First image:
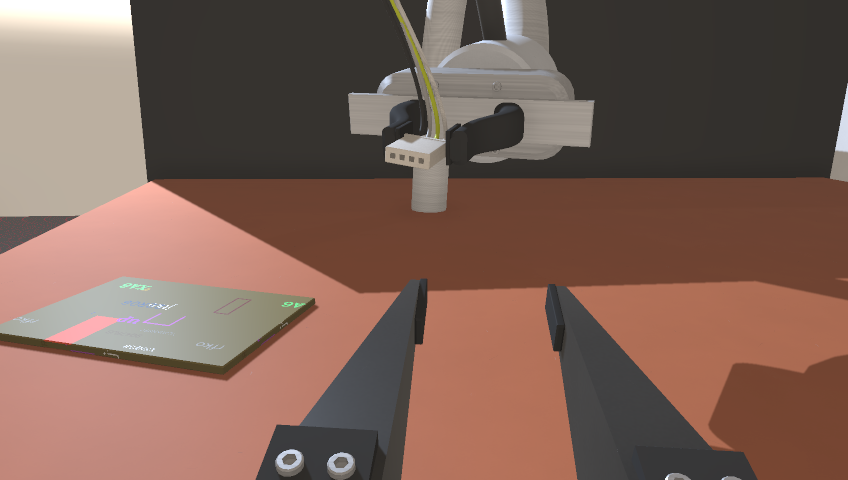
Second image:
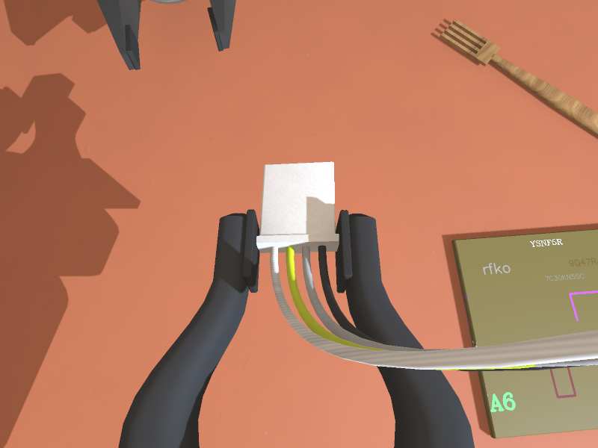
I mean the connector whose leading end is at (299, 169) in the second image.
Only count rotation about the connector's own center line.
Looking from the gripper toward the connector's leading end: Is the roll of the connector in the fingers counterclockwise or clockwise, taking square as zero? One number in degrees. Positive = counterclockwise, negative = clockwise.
6

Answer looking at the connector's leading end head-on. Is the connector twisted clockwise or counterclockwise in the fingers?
clockwise

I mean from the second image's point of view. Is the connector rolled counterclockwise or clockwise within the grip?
counterclockwise
